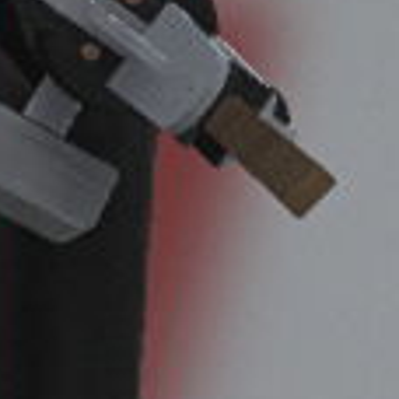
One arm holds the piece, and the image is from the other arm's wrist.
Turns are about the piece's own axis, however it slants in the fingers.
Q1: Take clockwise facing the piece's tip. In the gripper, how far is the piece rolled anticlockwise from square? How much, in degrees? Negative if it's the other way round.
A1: -9.4
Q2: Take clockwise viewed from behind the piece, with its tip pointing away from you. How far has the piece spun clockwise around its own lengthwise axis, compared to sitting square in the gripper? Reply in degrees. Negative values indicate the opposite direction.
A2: -9.4
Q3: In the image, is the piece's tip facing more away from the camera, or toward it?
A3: toward
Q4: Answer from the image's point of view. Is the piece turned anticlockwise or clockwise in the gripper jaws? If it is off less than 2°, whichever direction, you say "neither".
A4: clockwise
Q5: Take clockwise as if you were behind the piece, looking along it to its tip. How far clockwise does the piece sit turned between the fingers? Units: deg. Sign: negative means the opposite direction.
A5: -9.4
